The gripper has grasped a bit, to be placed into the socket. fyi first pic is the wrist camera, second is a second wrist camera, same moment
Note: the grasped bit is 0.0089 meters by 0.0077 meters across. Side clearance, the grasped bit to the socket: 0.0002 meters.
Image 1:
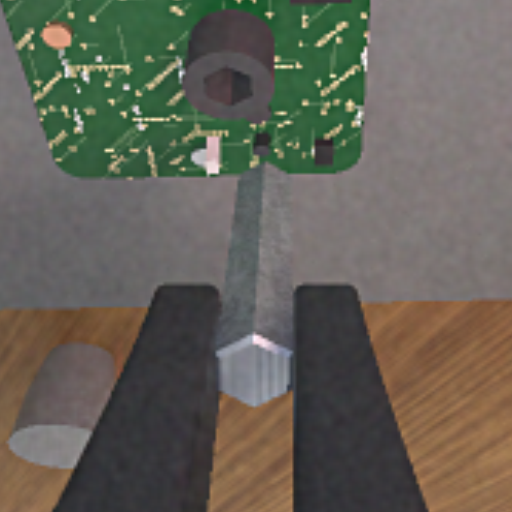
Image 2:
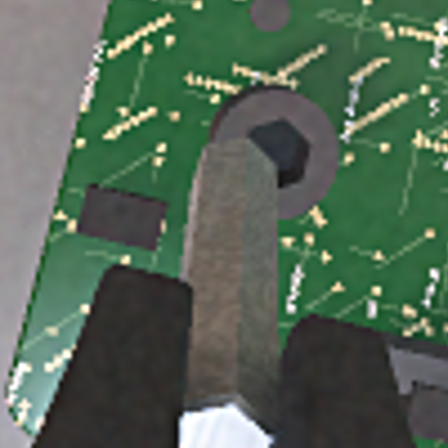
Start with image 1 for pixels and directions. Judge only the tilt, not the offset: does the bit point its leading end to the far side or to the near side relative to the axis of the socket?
far side
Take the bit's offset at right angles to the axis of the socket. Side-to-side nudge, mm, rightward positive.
-6.8 mm
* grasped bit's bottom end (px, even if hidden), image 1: x=265, y=186
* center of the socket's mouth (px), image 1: x=228, y=86
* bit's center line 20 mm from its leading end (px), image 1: x=260, y=269
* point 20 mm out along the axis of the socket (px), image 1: x=220, y=178
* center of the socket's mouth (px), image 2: x=275, y=154
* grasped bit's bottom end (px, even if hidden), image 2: x=234, y=170
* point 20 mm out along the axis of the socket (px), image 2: x=296, y=182
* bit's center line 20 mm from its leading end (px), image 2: x=226, y=293
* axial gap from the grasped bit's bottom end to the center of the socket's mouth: 21.8 mm
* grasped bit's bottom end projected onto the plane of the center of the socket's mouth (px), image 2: x=222, y=142
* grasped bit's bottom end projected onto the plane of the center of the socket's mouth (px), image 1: x=267, y=85
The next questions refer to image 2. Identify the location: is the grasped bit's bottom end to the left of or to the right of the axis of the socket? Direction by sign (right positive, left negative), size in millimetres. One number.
-6.6
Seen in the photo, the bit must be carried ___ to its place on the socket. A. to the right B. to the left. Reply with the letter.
A
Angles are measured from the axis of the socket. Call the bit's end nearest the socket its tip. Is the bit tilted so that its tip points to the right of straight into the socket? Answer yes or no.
yes
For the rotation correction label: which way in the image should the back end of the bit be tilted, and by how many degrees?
Right, 5°
